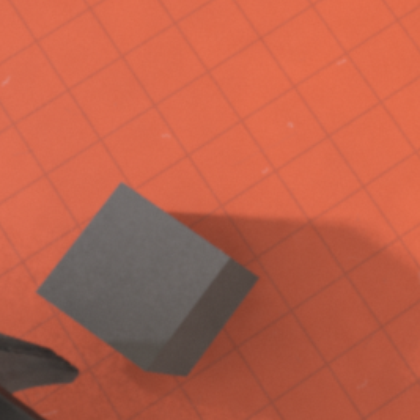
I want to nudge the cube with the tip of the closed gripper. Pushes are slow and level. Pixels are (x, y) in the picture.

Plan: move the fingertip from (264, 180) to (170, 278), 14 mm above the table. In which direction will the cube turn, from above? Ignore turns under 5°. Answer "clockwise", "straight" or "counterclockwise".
straight
